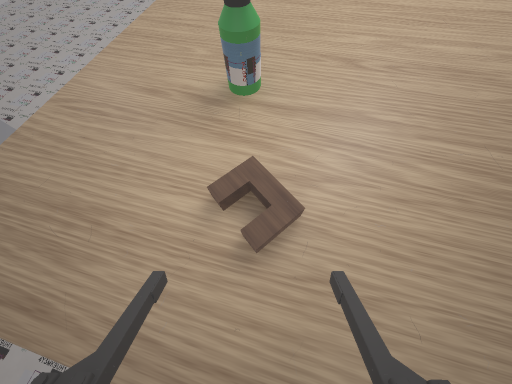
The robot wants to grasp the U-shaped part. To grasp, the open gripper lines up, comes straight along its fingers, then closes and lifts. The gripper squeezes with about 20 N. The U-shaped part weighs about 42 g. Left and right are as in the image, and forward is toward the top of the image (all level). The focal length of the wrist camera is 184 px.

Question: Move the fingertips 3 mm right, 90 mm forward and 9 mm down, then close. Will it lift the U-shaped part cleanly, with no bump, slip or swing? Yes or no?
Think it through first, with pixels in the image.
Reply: Open fingertips: (195, 168) and (312, 166)
Their height above the table: 36 mm
Way in: clear.
Between the pads: nothing. They close 14 mm to the side of it.
Answer: No

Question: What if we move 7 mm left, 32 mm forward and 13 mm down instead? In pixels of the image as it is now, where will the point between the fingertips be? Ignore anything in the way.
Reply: (240, 232)

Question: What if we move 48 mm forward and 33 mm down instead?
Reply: (250, 220)
